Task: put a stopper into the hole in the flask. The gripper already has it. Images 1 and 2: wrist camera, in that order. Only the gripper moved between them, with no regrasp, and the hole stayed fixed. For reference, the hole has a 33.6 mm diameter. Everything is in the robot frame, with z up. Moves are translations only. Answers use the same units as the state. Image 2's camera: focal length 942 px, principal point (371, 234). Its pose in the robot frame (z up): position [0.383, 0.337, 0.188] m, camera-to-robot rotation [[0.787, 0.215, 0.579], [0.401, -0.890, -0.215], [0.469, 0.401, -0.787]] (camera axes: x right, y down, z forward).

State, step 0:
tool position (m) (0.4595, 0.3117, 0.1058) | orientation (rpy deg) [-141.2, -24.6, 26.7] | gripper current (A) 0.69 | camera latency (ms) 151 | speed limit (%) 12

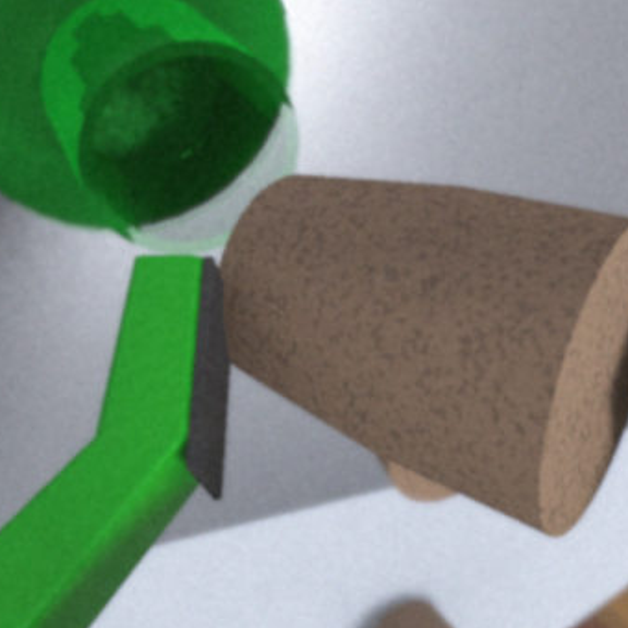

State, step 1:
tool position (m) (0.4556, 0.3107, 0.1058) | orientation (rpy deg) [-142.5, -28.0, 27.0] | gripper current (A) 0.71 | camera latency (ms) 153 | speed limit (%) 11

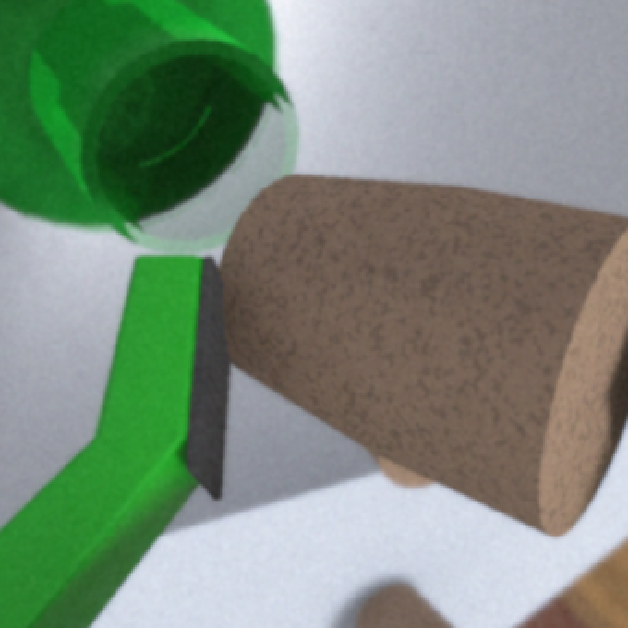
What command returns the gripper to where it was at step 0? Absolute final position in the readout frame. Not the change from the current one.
(0.4595, 0.3117, 0.1058)
